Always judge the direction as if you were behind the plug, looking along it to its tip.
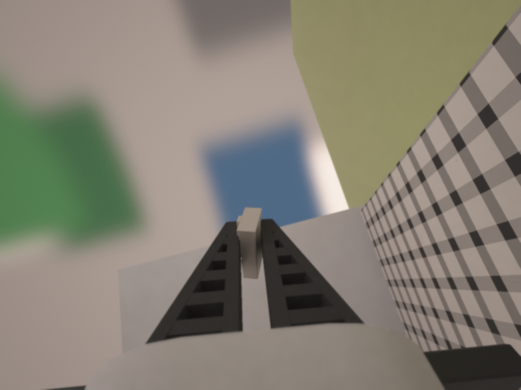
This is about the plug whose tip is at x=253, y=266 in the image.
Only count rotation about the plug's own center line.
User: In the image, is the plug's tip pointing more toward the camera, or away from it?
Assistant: Away
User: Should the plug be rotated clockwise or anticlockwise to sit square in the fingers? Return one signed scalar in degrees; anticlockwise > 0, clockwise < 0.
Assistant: +13
